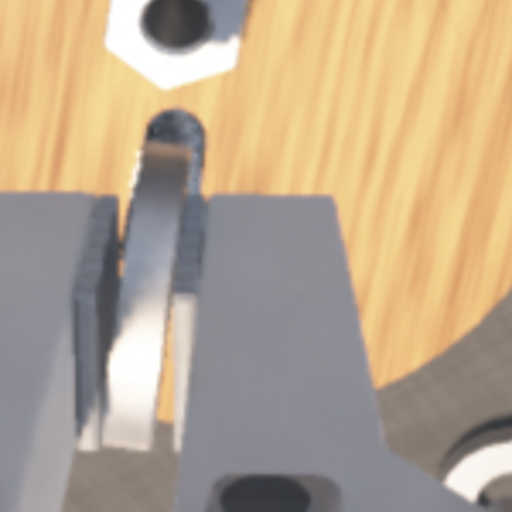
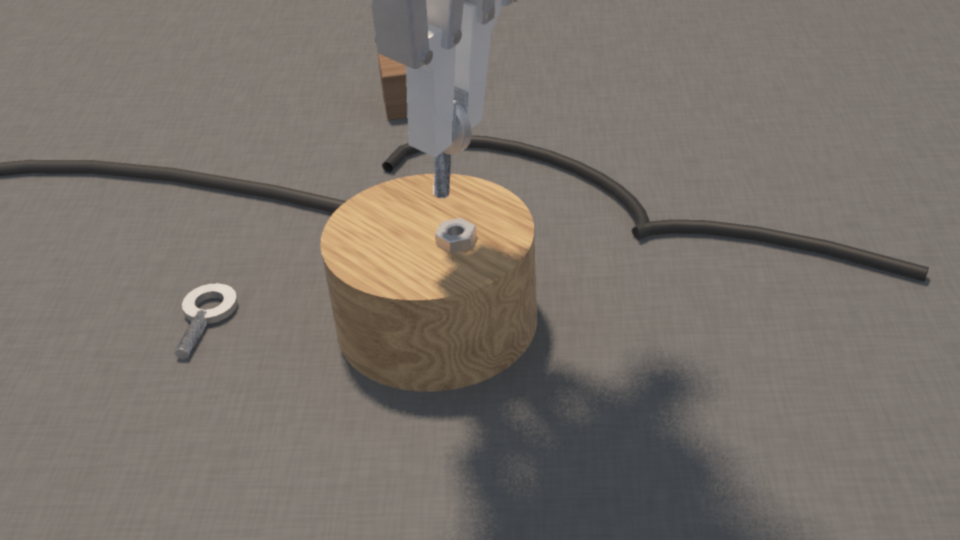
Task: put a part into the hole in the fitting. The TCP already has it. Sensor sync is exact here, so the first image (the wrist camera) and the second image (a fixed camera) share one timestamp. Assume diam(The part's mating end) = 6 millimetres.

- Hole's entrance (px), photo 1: (175, 23)
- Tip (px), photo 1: (175, 136)
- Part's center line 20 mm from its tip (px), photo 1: (159, 229)
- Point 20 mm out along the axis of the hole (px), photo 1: (158, 124)
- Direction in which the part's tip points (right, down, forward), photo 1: [0.04, -0.20, 0.98]
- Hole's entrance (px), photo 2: (455, 229)
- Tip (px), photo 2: (441, 193)
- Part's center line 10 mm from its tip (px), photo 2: (442, 172)
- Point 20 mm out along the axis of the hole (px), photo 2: (451, 183)
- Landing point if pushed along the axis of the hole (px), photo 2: (444, 227)
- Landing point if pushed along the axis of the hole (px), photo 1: (186, 60)
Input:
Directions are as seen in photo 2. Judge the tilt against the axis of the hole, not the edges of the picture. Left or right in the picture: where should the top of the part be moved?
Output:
Left
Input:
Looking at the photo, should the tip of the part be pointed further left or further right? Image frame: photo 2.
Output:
It should be pointed further right.
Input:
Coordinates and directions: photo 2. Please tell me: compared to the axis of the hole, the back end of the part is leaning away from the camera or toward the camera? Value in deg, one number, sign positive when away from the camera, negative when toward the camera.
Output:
-6
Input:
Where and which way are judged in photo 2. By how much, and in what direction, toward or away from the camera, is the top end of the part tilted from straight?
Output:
6° toward the camera
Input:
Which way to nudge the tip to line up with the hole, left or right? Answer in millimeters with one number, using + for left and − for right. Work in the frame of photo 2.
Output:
-3.9
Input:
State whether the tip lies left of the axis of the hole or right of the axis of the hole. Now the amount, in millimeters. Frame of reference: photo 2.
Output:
Left, 3.9 mm
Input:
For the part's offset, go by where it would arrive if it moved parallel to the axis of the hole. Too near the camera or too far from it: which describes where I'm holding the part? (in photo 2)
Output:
Too far from it.
